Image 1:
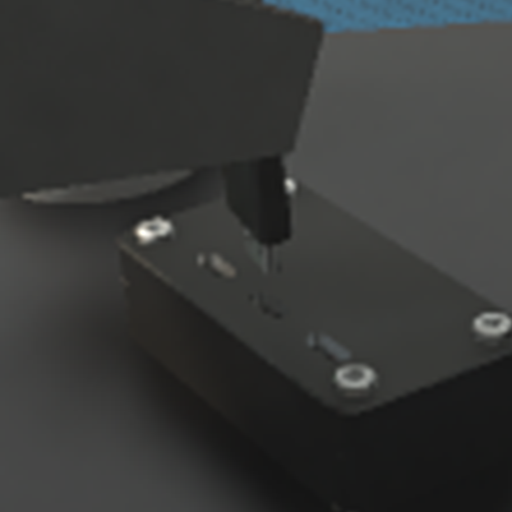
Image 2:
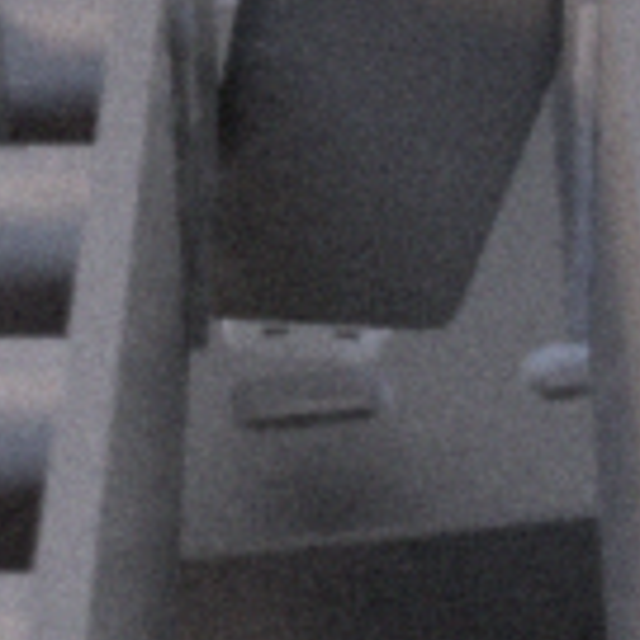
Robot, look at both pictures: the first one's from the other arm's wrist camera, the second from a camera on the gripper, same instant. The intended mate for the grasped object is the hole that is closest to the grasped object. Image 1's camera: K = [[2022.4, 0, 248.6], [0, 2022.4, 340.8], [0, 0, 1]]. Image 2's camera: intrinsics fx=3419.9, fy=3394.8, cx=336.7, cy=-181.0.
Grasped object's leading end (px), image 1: [264, 260]
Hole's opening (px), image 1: [269, 304]
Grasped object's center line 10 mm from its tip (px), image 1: [257, 203]
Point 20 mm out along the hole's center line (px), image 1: [257, 179]
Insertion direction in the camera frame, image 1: [0.09, 0.87, 0.49]
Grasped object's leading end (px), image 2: [303, 335]
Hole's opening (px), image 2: [308, 399]
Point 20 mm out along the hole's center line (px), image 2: [298, 208]
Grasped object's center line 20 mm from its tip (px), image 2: [355, 167]
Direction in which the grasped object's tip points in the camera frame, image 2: [-0.13, 0.52, 0.85]
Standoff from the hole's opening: 7.1 mm
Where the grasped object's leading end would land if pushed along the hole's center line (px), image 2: [307, 400]
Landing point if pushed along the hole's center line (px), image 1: [269, 304]
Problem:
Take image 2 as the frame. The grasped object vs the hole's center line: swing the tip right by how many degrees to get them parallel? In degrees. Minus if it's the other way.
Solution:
8
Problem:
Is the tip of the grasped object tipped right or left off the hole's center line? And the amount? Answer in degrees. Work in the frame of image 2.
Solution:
Left, 8 degrees
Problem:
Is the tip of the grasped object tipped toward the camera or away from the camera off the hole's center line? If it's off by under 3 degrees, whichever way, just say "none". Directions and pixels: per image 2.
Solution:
Away
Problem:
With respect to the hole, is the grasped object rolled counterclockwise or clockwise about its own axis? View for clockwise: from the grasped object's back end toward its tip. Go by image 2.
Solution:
Clockwise
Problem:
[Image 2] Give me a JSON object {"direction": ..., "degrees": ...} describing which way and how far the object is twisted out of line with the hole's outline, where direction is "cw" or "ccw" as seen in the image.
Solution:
{"direction": "cw", "degrees": 6}
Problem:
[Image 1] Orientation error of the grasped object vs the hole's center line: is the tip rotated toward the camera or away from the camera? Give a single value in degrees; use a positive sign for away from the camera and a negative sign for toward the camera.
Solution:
10
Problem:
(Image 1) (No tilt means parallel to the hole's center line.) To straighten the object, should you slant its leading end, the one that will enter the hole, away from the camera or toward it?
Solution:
toward
